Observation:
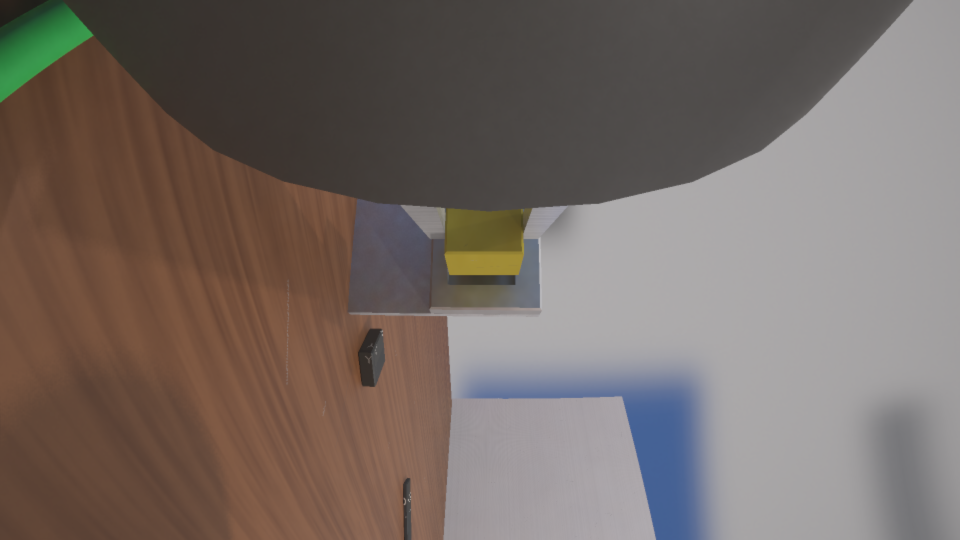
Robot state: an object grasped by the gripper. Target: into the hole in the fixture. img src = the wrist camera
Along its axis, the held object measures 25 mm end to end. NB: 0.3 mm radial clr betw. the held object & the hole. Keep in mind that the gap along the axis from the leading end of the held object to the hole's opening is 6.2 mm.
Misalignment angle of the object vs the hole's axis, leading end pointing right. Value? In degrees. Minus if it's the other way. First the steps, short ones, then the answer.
Leading end at [484, 243]
20 mm back along its center line: [484, 222]
If it were straight, that would be at [484, 222]
The difference has a component of 0.0 px left
At about 3.23 px/mm, that's 0.0 / 3.23 = 0.0 mm
Its back end leans asin(0.0 / 20) = 0° that way
Answer: 0

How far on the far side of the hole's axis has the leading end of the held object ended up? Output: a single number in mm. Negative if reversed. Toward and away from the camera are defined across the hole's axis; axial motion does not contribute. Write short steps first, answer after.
Leading end at [484, 243], hole at [481, 252]
Gap along the axis ≈ 6.2 mm
Pushed straight in, it lands at [483, 248]
Its miss has a component of 3.7 px away from the camera
Scale that way ≈ 2.64 px/mm
Offset = 3.7 / 2.64 = 1.4 mm
Answer: +1.4

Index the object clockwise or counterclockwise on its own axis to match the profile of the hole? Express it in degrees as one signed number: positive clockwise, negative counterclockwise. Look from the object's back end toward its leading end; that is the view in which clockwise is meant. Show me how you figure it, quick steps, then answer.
Across its leading end, its midline runs from [452, 243] to [515, 243]
Matched to the hole, that would run from [452, 242] to [515, 243]
So it's rolled about 0°
Answer: 0

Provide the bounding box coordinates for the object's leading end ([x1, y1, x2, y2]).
[451, 213, 516, 273]

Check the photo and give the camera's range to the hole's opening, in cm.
17.7 cm

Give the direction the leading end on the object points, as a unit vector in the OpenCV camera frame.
[0.00, 0.26, 0.96]
